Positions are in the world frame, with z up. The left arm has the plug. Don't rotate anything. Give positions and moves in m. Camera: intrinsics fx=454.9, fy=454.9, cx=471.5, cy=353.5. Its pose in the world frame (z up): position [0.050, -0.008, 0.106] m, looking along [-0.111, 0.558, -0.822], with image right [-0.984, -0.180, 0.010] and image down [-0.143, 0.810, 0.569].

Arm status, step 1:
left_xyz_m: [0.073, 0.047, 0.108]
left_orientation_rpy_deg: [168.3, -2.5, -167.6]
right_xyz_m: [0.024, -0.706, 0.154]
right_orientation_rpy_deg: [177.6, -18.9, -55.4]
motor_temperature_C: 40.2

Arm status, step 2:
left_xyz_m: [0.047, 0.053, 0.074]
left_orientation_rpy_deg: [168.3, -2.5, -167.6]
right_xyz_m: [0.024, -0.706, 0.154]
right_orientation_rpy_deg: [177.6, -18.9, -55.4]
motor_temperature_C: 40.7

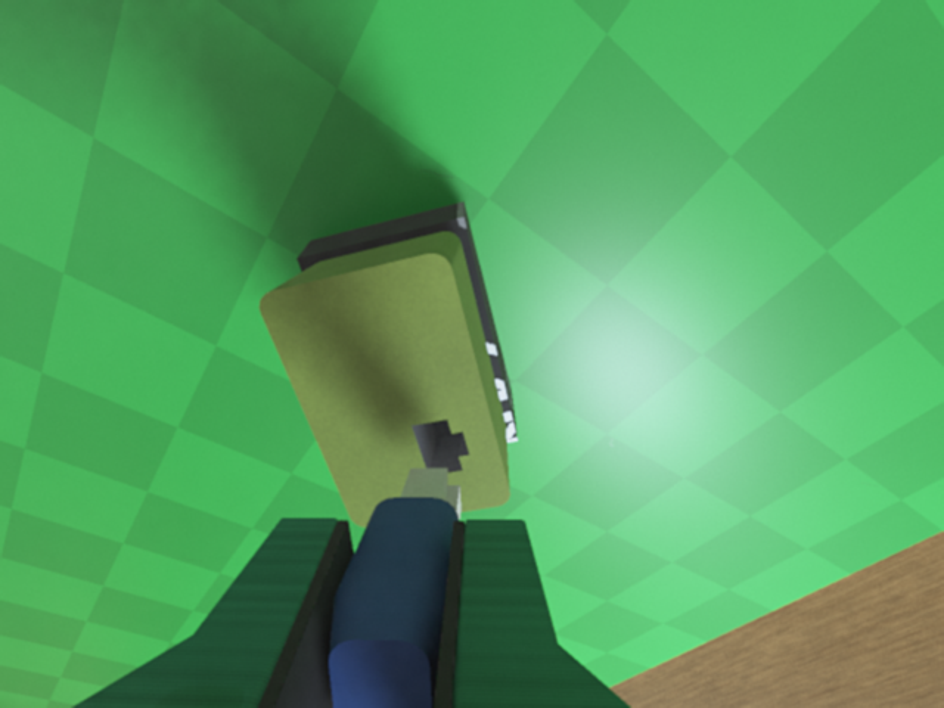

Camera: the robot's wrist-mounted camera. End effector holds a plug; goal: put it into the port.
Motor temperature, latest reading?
40.7 C

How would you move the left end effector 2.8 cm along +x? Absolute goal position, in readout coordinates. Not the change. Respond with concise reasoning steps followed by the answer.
Now at [0.047, 0.053, 0.074]
Move by [0.028, 0.000, 0.000]
x: 0.047 + 0.028 = 0.075
y: 0.053 + 0.000 = 0.053
z: 0.074 + 0.000 = 0.074
So: [0.075, 0.053, 0.074]

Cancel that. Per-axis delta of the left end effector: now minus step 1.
[-0.026, 0.006, -0.034]
